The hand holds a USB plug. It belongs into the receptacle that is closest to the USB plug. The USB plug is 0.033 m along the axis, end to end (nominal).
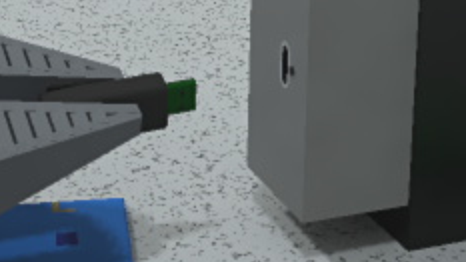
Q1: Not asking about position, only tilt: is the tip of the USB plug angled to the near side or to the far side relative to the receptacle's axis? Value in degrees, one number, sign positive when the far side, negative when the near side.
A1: -4.3
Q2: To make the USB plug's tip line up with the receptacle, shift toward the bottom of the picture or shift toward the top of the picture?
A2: Up
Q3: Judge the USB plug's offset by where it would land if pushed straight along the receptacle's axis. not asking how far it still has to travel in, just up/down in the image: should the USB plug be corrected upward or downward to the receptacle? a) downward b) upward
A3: b
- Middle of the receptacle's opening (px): (285, 64)
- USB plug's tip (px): (195, 94)
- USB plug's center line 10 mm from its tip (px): (150, 102)
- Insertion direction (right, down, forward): [0.90, -0.06, 0.43]
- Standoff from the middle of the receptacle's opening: 21 mm
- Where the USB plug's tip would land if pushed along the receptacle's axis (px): (285, 83)
